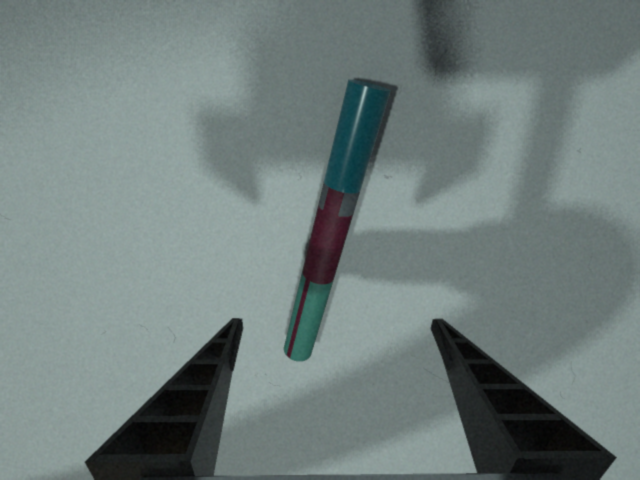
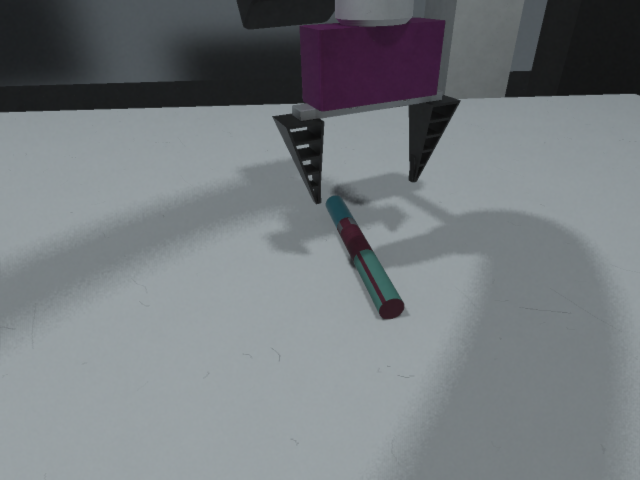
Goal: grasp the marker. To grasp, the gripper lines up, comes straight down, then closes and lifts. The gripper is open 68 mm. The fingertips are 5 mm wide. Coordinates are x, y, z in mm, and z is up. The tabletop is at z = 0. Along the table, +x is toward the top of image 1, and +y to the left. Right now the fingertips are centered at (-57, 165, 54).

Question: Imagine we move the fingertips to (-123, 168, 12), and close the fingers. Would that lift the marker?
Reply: No.

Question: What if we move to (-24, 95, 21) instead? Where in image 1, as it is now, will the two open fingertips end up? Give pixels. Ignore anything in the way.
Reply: (425, 197) and (594, 199)

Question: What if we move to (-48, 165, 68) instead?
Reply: (233, 332) and (449, 332)

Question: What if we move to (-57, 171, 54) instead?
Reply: (225, 323) and (414, 323)
